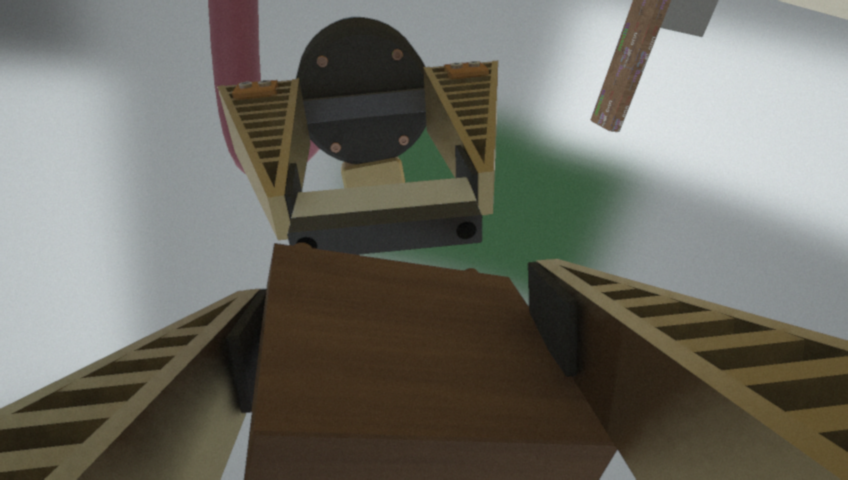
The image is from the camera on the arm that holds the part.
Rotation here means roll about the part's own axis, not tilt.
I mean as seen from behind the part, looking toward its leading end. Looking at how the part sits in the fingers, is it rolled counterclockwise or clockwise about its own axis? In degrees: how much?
Clockwise, 20°
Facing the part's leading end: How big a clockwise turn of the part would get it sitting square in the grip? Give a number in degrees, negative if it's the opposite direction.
20
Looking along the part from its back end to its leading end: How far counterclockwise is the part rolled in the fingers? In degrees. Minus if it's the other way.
-20
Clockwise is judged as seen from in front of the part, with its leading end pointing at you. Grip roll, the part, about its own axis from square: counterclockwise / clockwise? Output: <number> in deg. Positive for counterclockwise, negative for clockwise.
20
